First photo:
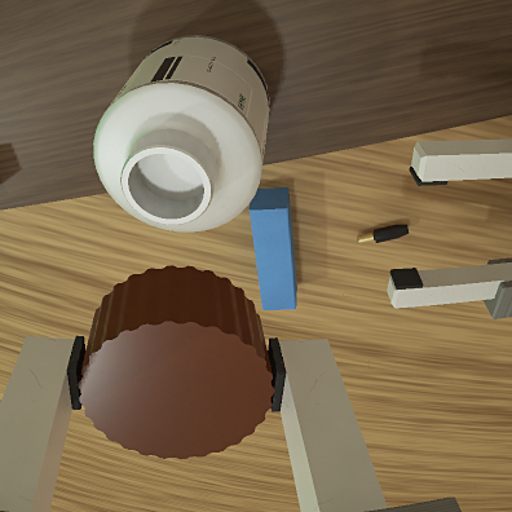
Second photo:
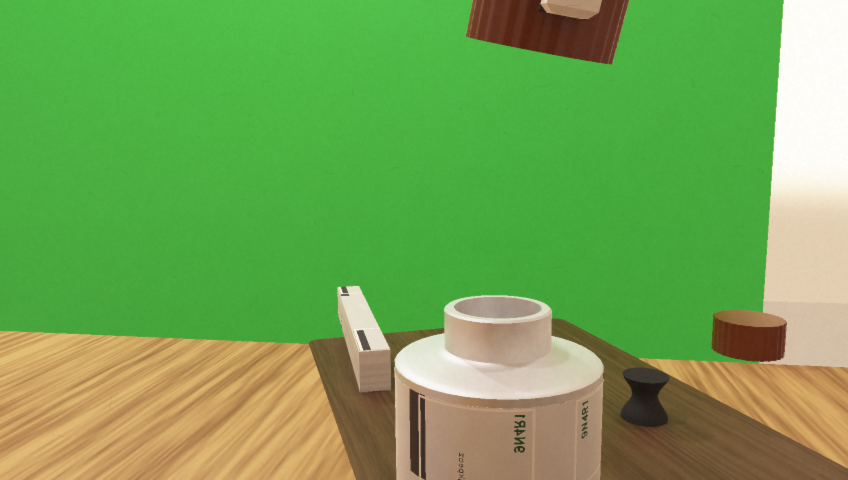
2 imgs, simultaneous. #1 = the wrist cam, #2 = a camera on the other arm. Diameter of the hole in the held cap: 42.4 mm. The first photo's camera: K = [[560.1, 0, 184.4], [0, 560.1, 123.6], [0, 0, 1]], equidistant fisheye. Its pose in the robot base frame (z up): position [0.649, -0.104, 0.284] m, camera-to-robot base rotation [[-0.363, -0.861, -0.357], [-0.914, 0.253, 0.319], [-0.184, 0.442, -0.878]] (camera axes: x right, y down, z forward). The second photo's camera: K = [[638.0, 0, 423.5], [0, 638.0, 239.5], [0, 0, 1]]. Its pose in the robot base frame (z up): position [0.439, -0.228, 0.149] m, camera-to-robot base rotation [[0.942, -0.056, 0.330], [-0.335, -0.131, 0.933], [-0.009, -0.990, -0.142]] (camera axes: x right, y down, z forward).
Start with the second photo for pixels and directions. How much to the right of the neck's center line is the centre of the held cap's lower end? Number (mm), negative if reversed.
+13
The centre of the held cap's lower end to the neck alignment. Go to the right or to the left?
left
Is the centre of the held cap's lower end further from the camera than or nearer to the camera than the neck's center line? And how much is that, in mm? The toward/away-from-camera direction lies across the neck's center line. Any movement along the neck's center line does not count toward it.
22 mm nearer
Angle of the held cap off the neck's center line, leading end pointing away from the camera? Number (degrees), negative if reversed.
+10
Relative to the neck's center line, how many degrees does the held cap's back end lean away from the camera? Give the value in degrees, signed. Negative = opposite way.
-10
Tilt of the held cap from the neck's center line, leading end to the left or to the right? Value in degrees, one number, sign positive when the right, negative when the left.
-12
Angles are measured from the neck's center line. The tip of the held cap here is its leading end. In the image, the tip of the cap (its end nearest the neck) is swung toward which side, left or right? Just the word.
left
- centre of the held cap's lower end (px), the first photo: [176, 337]
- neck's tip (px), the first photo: [165, 187]
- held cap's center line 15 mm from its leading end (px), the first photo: [176, 372]
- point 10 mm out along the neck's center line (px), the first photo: [160, 200]
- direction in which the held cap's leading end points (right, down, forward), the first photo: [-0.01, -0.27, 0.96]
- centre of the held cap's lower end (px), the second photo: [538, 50]
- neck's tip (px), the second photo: [497, 306]
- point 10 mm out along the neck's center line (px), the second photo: [497, 281]
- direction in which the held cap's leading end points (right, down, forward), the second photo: [-0.17, 0.93, 0.33]
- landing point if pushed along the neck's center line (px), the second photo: [533, 323]
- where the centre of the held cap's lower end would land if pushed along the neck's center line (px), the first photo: [220, 171]
